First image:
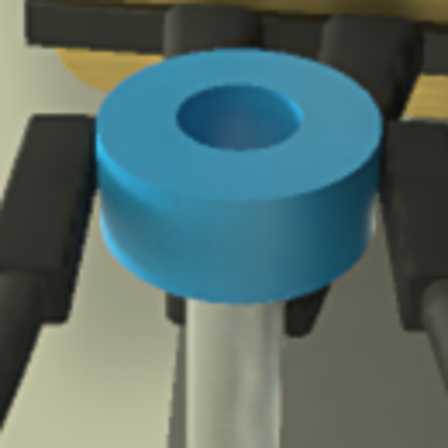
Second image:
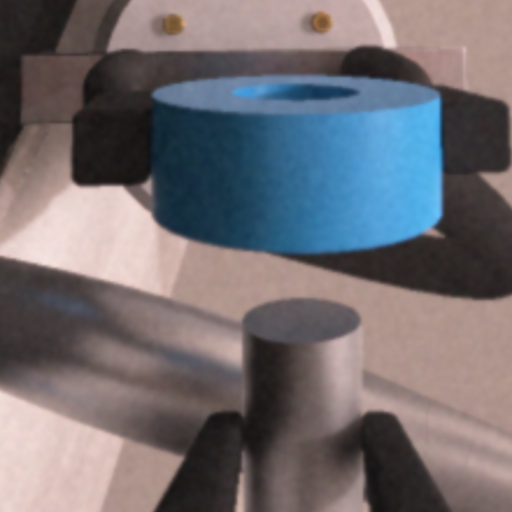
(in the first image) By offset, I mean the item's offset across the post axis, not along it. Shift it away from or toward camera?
Away
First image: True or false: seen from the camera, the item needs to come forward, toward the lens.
False
